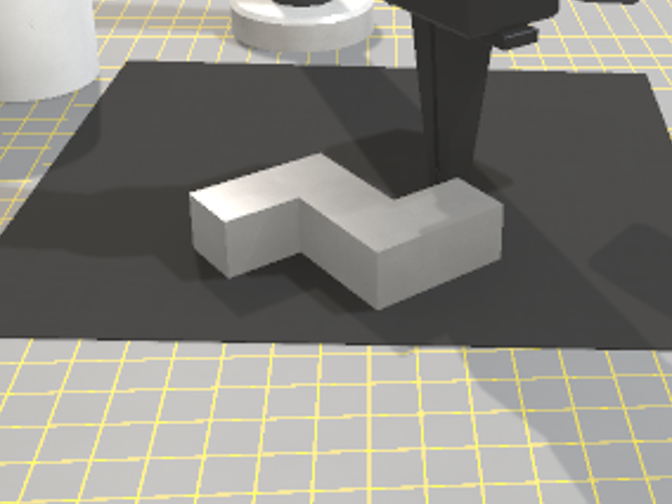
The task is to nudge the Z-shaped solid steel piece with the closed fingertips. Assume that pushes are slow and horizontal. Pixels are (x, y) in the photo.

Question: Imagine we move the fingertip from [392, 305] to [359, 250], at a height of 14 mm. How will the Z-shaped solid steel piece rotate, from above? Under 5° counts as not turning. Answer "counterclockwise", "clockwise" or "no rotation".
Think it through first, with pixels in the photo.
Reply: In the photo, it goes mostly up.
The center of mass is at [346, 226].
The push's line passes through the center of mass.
Pushing up, through the center of mass, slides it with almost no turn.
Answer: no rotation
